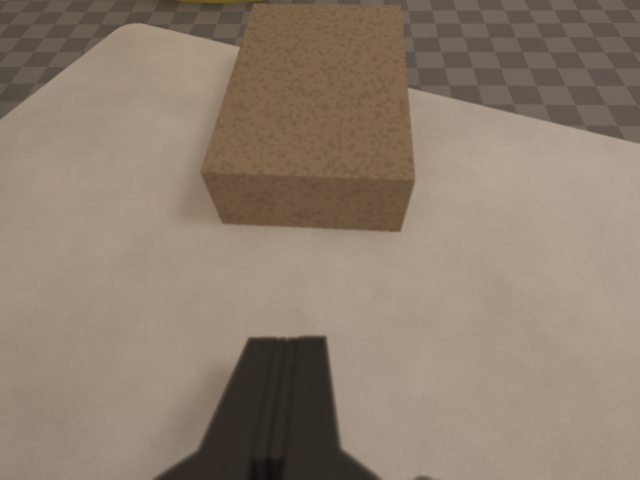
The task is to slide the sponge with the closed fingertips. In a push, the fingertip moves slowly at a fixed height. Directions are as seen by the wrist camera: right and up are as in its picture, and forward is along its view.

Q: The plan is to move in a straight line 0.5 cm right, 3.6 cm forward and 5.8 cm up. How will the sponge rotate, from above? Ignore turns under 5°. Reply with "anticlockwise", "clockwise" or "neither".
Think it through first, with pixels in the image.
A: The push goes from (289, 371) to (311, 171).
In the image, it goes mostly up.
The center of mass is at (319, 105).
The push's line passes through the center of mass.
Pushing up, through the center of mass, slides it with almost no turn.
Answer: neither

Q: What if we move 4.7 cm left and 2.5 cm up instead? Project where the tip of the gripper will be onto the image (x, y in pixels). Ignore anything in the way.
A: (107, 275)

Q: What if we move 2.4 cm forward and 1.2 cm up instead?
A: (295, 307)

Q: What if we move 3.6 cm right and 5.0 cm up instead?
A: (427, 178)

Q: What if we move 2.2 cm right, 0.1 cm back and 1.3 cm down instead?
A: (373, 423)
